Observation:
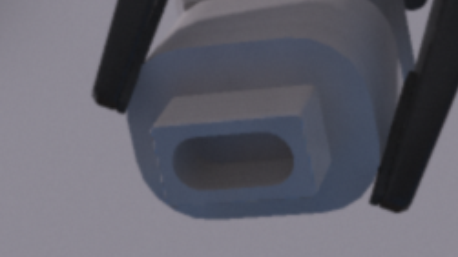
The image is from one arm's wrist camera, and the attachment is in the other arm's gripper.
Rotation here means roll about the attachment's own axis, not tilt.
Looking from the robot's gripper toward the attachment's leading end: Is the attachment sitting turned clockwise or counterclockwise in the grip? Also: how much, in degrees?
29° clockwise
